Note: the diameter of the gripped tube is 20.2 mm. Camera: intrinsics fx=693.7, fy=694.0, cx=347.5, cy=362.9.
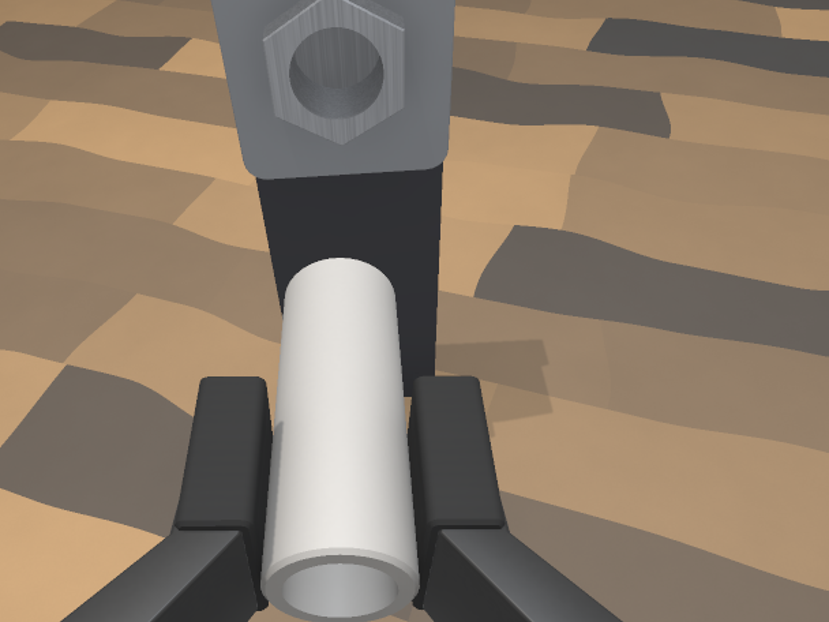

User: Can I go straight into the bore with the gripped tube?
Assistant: Not yet. Tilt the gripped tube's rear end 2 degrees to the far side, pivoting on its leading end. Move the gripped tube 7.3 mm to the near side. Then guide it straight in.
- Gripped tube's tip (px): [340, 302]
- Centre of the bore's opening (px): [336, 75]
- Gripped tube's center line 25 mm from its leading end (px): [340, 406]
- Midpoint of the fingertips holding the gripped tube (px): [340, 429]
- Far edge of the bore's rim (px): [336, 119]
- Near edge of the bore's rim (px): [336, 27]
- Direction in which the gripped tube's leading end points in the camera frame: [-0.01, -0.72, 0.70]
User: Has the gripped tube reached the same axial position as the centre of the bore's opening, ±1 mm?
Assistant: No
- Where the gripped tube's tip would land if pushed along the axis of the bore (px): [339, 104]
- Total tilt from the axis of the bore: 2 degrees
